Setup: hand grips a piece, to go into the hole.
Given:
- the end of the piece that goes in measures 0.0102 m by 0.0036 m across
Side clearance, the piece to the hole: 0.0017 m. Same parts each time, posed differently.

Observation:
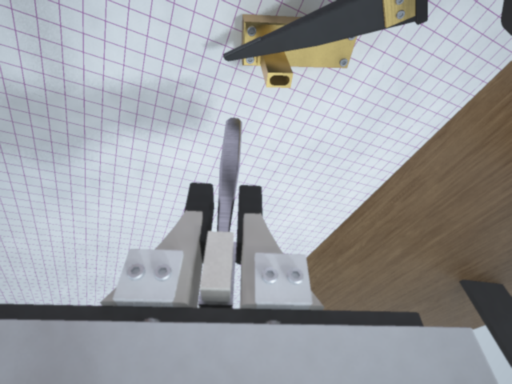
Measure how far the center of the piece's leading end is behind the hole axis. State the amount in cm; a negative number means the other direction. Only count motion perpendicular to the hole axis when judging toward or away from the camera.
0.48

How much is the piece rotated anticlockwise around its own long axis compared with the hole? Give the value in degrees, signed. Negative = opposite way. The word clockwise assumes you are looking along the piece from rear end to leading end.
0

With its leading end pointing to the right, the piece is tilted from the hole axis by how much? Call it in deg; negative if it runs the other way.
5

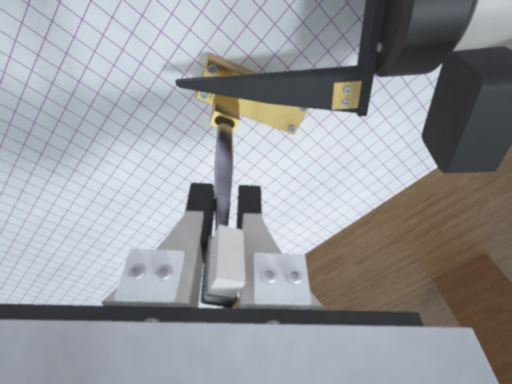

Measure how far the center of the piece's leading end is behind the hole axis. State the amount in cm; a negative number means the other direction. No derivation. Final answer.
0.02

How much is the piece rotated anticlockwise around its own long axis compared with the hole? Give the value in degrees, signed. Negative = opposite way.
0

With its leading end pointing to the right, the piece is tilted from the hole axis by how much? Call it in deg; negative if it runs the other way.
0

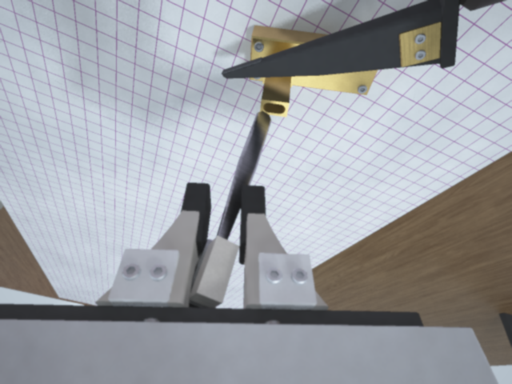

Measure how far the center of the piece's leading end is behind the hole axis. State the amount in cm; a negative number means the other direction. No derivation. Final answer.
0.31

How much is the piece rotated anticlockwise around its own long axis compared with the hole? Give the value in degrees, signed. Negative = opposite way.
-24

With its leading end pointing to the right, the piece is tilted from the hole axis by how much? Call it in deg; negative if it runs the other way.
6

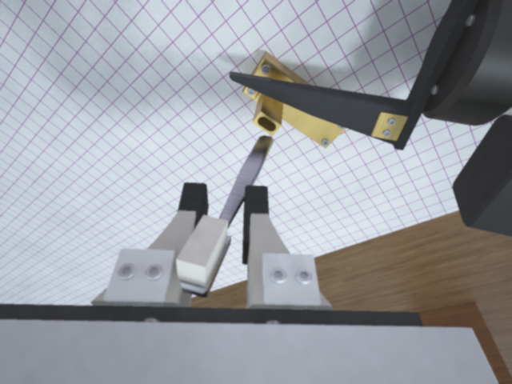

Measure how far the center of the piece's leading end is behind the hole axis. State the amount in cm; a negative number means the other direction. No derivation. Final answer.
0.36

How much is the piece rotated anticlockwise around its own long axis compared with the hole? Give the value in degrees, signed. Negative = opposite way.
29

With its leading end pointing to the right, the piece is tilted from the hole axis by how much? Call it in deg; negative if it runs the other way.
8

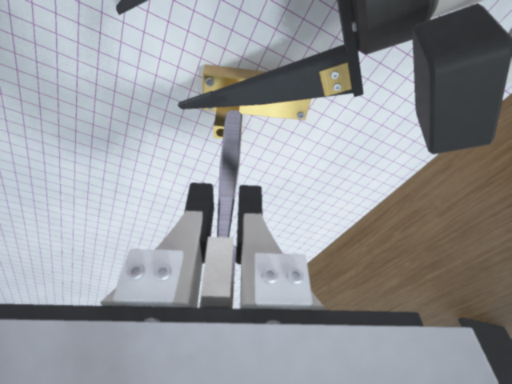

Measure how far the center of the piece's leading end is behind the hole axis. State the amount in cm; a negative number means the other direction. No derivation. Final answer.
-2.38

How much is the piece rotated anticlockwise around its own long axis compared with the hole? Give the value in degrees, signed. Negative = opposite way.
3

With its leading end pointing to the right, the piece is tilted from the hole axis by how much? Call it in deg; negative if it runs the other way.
0

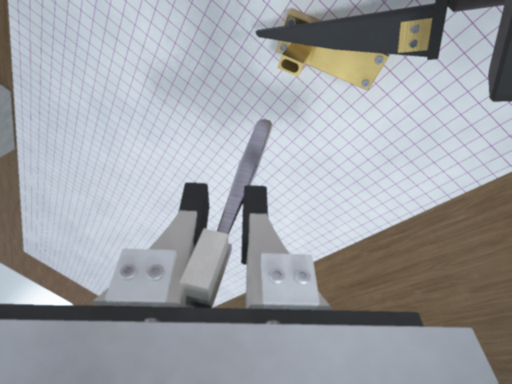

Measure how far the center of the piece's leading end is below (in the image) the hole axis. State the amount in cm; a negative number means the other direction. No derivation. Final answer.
1.50

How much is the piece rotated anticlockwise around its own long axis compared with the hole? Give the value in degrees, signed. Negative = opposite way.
11

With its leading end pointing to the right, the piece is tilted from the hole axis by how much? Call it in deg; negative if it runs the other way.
-6
